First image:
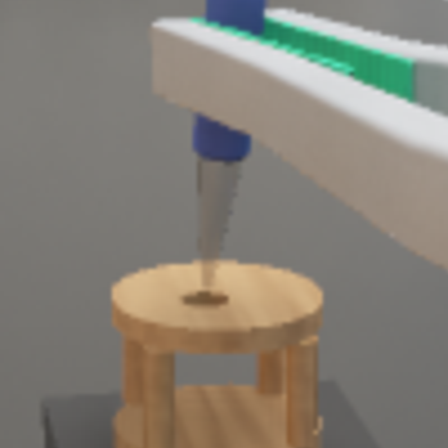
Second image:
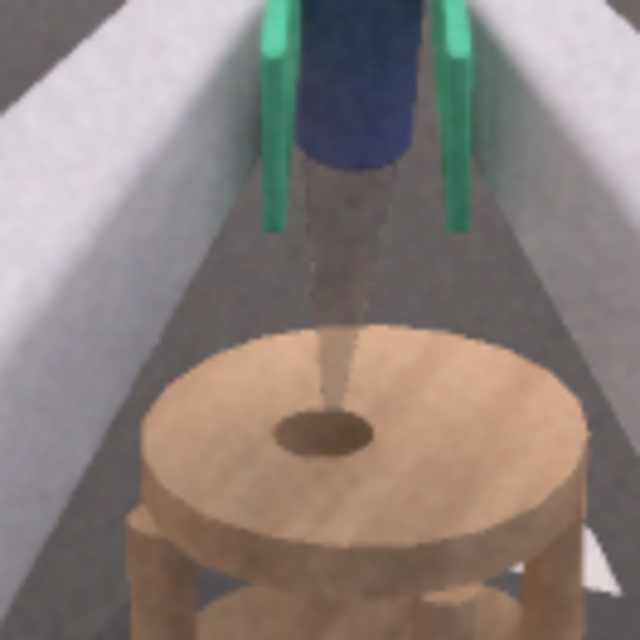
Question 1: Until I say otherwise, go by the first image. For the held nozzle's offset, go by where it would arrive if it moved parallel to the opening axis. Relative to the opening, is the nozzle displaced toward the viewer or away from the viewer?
Away from the viewer
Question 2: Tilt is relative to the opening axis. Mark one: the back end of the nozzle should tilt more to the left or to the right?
left
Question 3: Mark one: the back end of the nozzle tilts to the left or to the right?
right
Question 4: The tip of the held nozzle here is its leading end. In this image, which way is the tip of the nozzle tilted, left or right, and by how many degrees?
Left, 6 degrees
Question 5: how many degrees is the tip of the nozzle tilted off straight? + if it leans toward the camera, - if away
-2°
